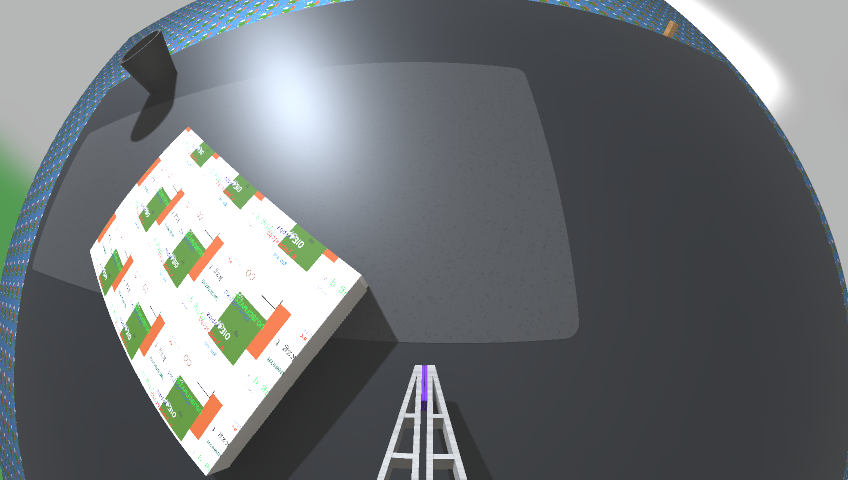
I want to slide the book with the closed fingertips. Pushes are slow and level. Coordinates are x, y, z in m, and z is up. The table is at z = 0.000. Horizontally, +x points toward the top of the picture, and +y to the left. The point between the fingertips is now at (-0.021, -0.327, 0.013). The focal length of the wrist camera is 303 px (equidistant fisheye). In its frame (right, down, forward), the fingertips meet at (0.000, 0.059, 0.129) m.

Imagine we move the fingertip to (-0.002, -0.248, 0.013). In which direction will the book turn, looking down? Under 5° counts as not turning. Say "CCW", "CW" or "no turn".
no turn
